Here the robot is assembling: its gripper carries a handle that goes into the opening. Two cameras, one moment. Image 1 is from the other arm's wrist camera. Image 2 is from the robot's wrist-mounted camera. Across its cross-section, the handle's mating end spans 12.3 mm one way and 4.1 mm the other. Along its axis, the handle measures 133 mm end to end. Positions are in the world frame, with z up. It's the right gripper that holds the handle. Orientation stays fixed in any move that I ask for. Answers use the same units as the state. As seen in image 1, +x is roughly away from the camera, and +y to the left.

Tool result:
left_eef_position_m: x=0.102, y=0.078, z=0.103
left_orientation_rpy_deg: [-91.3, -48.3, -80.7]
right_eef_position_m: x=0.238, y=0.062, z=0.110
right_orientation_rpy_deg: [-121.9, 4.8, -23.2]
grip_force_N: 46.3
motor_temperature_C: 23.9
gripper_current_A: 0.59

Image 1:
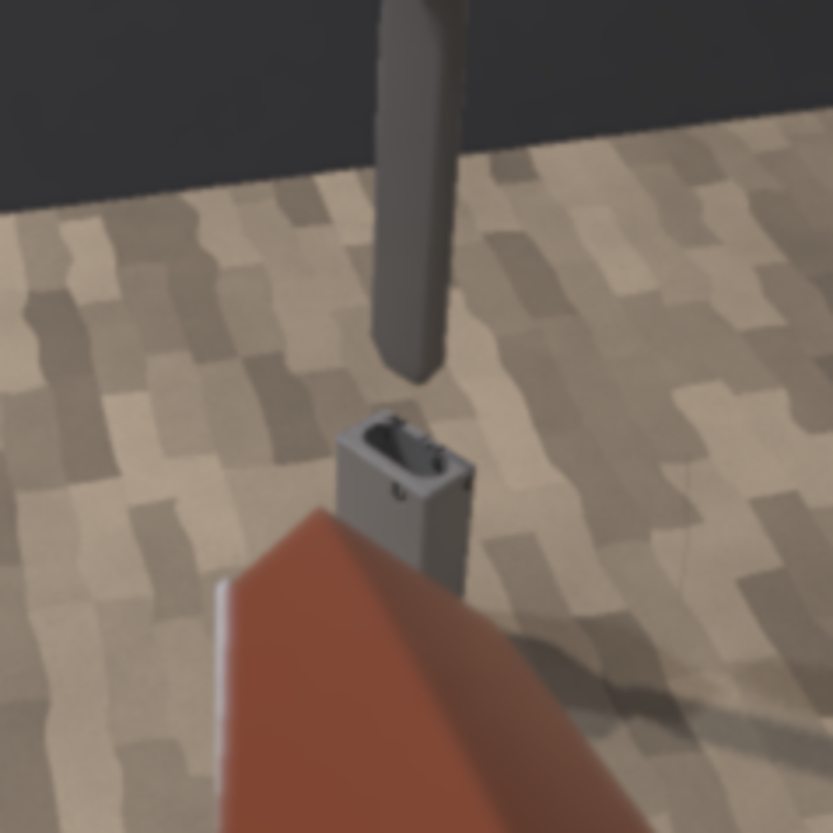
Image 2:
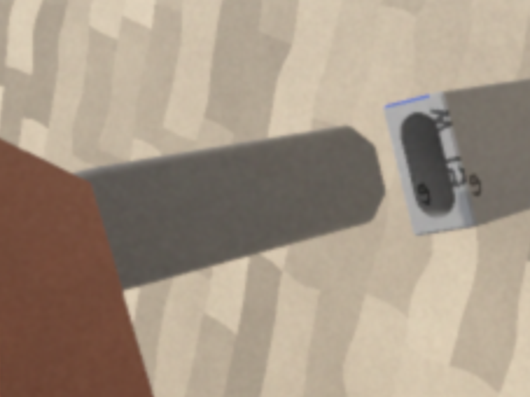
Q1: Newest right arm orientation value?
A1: [-121.9, 4.8, -23.2]
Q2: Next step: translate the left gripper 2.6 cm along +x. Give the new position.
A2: x=0.128, y=0.078, z=0.103
